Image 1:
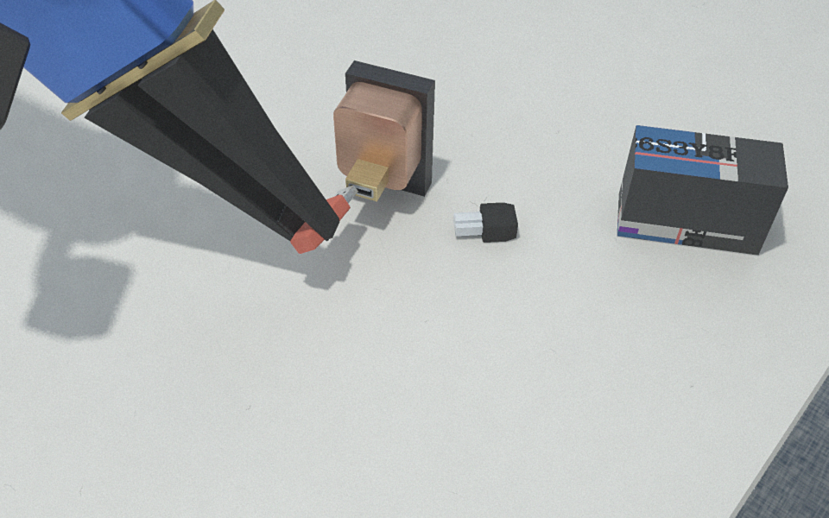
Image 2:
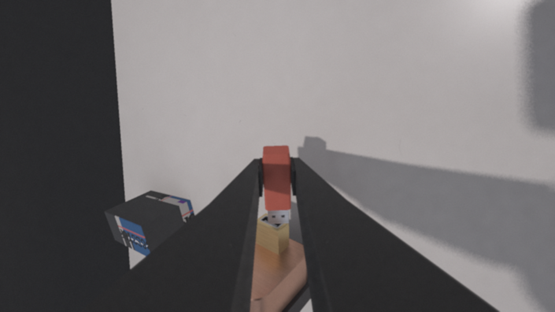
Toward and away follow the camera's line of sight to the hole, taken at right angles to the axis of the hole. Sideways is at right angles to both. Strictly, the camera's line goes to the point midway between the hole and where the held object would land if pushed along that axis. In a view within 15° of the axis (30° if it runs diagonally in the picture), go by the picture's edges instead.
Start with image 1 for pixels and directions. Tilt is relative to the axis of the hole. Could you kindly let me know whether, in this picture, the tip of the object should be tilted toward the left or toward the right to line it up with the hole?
The tip should be tilted toward the left.

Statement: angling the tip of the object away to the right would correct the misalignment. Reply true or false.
false

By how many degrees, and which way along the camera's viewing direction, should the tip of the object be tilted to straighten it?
4° toward the camera

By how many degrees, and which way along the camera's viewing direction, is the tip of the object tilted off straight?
4° away from the camera

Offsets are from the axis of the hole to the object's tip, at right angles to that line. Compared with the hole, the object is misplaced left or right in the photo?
Left

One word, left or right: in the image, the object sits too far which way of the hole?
left

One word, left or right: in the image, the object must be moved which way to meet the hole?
right

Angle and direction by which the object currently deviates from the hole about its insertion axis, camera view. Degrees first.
39° counterclockwise

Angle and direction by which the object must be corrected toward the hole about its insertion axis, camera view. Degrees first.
39° clockwise
